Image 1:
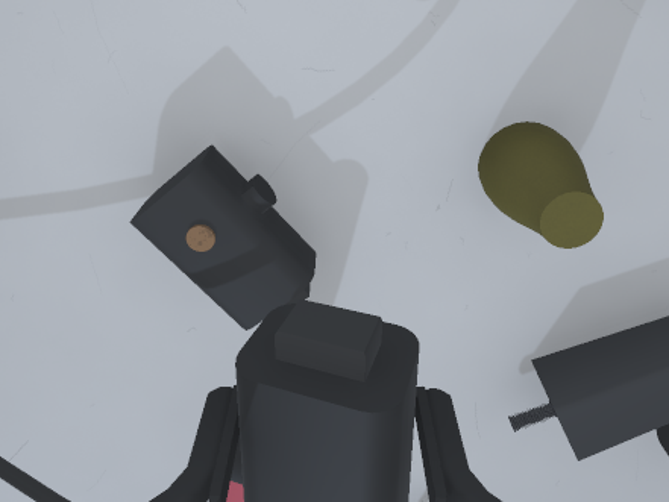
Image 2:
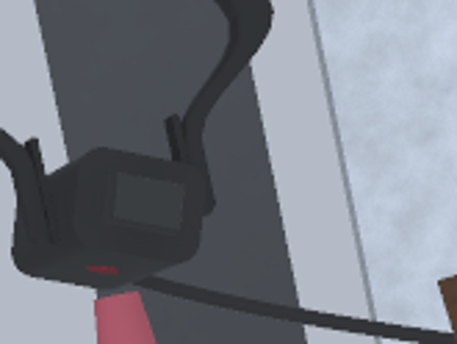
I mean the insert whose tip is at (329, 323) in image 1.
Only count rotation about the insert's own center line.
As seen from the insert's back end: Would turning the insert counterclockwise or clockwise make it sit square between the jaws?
clockwise

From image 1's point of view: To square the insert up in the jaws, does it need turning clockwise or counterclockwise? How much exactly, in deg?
counterclockwise, 20 degrees
